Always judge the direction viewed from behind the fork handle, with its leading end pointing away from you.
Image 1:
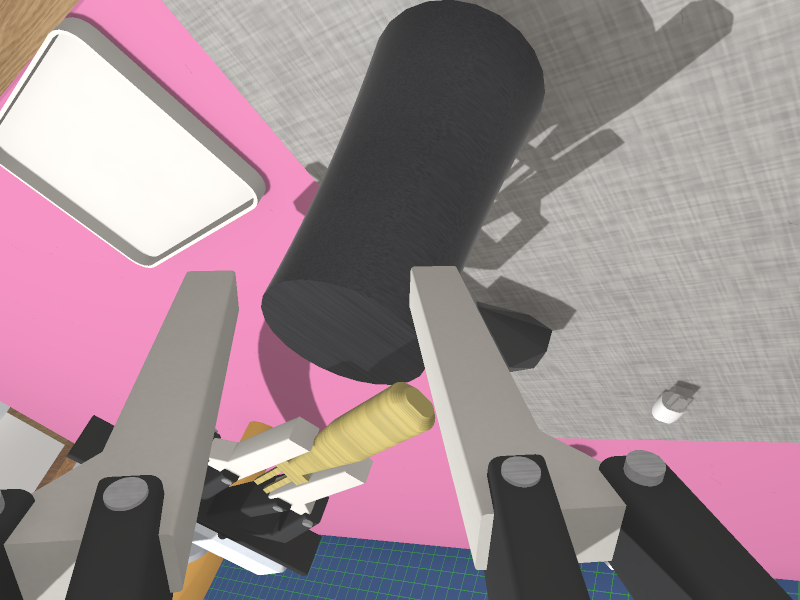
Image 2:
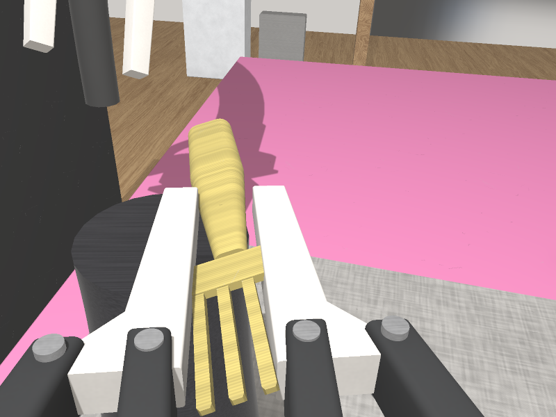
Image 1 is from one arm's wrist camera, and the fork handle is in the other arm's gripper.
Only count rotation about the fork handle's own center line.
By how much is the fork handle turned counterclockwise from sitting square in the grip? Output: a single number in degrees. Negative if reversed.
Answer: 15.8
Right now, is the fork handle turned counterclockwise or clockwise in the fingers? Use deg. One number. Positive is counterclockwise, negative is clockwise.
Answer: 15.8
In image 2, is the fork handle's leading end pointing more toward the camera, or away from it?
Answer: Away
